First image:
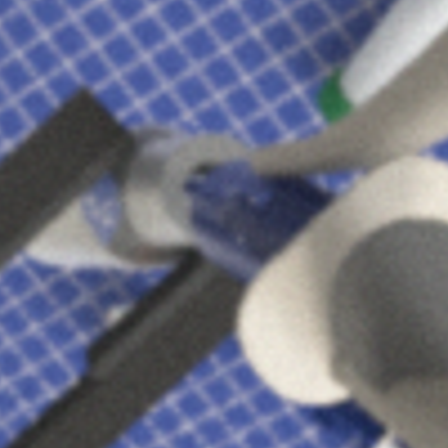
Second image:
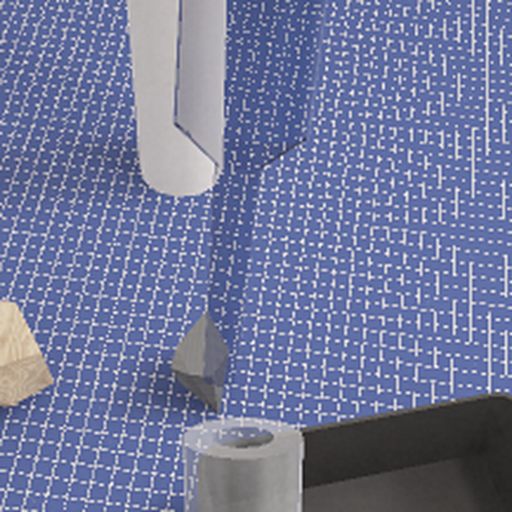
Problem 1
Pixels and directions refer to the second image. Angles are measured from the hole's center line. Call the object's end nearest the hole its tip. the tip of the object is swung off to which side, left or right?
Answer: left
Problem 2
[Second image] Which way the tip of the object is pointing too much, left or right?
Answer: It points too much to the left.
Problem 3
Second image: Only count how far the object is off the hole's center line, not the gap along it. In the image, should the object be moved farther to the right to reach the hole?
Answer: Yes
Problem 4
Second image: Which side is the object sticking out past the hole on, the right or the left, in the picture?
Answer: left
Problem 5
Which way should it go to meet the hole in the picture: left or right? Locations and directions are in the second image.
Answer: Right
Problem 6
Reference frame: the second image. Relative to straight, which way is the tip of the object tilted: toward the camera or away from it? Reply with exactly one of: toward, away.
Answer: away
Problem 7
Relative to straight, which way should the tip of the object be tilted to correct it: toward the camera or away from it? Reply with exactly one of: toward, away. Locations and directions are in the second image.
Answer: toward
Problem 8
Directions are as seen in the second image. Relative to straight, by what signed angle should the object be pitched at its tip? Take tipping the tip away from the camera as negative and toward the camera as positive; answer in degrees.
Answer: +6°
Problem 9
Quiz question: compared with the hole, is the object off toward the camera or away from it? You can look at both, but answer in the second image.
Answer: Toward it
